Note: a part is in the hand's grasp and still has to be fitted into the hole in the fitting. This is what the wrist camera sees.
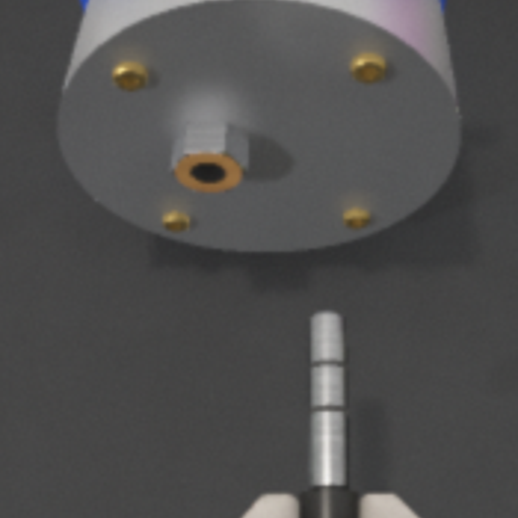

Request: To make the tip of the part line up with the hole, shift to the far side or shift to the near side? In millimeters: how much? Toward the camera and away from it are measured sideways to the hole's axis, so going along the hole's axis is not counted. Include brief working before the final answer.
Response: Tip at (327, 316), hole at (208, 173)
Gap along the axis ≈ 25.2 mm
Pushed straight in, it lands at (325, 192)
Its miss has a component of 15.9 px to the far side
Scale that way ≈ 3.24 px/mm
Offset = 15.9 / 3.24 = 4.9 mm
Answer: Near side, 4.9 mm
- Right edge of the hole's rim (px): (226, 173)
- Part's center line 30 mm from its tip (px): (329, 494)
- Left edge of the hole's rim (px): (190, 172)
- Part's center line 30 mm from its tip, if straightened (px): (329, 494)
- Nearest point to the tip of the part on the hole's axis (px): (198, 300)
